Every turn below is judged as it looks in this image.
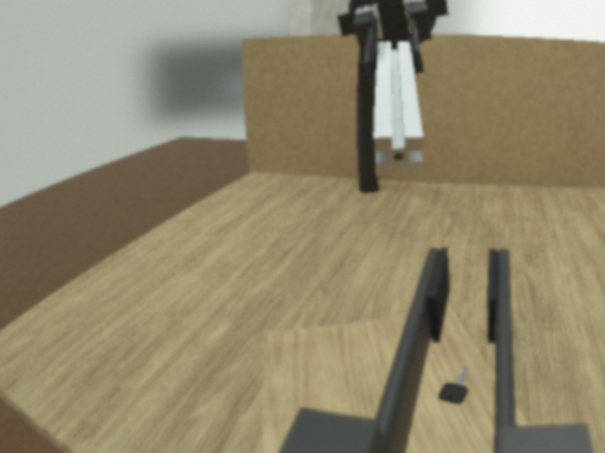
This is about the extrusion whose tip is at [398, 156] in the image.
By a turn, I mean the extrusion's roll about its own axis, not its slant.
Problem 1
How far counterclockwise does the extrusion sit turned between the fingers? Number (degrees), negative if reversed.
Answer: -12.7
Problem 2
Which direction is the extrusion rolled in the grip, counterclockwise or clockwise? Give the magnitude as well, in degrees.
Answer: 12.7° clockwise
